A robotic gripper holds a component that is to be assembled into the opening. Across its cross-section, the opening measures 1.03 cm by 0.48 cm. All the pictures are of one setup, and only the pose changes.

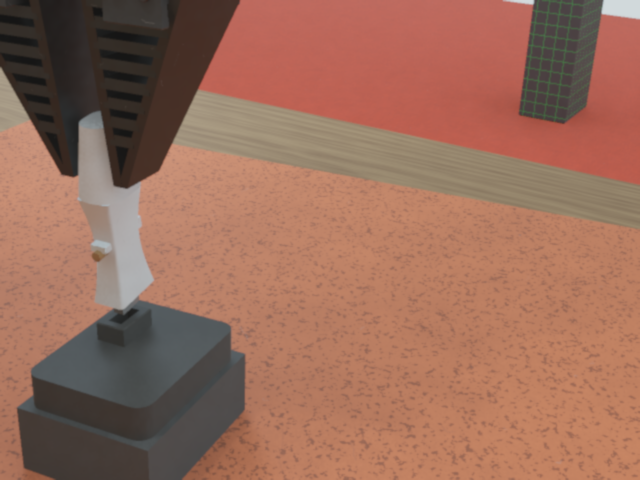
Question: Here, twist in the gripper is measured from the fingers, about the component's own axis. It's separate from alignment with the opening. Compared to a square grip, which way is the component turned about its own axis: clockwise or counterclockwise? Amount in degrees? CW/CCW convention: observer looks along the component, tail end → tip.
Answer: 0 degrees

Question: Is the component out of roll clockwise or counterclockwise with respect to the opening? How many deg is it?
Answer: 0 degrees

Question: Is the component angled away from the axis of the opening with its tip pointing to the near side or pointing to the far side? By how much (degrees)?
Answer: far side, 7 degrees

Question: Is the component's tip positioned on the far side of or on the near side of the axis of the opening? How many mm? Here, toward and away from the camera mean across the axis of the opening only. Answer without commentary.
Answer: far side, 1.9 mm

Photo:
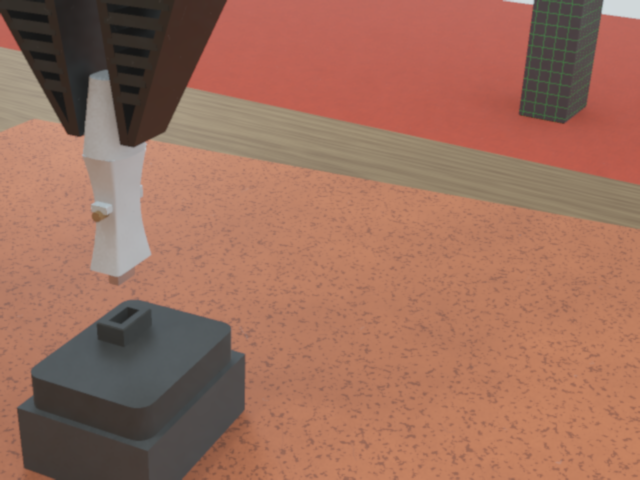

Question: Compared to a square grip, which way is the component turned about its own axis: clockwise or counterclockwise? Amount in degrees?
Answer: 0 degrees

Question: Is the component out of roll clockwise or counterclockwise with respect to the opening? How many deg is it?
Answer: 0 degrees

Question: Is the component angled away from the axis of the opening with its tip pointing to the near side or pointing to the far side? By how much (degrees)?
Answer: 0 degrees

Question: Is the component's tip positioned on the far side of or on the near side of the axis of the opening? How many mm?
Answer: 0.0 mm

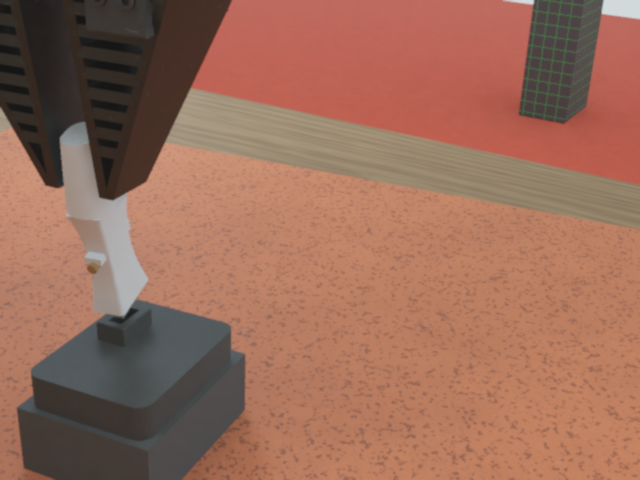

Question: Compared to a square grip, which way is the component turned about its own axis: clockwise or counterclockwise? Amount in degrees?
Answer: counterclockwise, 7 degrees

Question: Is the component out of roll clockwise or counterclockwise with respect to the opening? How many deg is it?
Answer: counterclockwise, 7 degrees

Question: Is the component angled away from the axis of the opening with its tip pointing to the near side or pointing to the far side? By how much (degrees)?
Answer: far side, 12 degrees

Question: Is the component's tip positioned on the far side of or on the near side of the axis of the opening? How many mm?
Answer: 0.0 mm

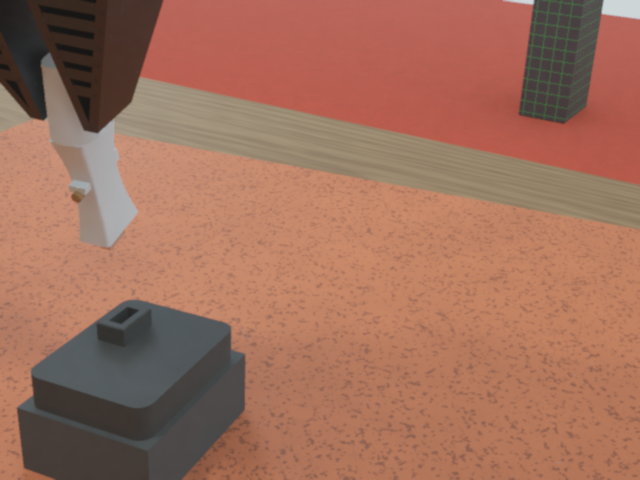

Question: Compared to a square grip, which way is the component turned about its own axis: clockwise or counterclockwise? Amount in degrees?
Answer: counterclockwise, 4 degrees

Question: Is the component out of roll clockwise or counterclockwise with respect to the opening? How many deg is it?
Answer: counterclockwise, 3 degrees

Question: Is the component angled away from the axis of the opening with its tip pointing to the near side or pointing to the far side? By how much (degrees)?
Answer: far side, 15 degrees

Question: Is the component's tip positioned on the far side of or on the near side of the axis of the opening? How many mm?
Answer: far side, 4.7 mm

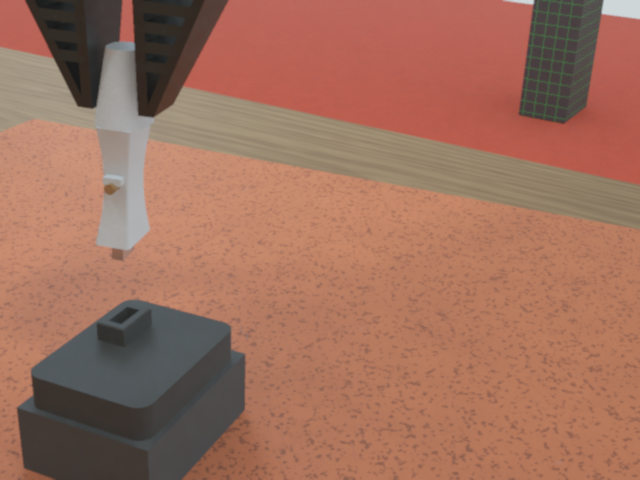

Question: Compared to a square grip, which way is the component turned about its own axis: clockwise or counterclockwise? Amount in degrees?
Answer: 0 degrees

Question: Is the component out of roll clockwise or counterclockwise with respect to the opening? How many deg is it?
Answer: counterclockwise, 12 degrees

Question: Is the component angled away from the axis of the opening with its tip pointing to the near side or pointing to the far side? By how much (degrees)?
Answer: near side, 1 degree

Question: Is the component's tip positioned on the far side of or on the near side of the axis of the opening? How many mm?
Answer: far side, 1.9 mm
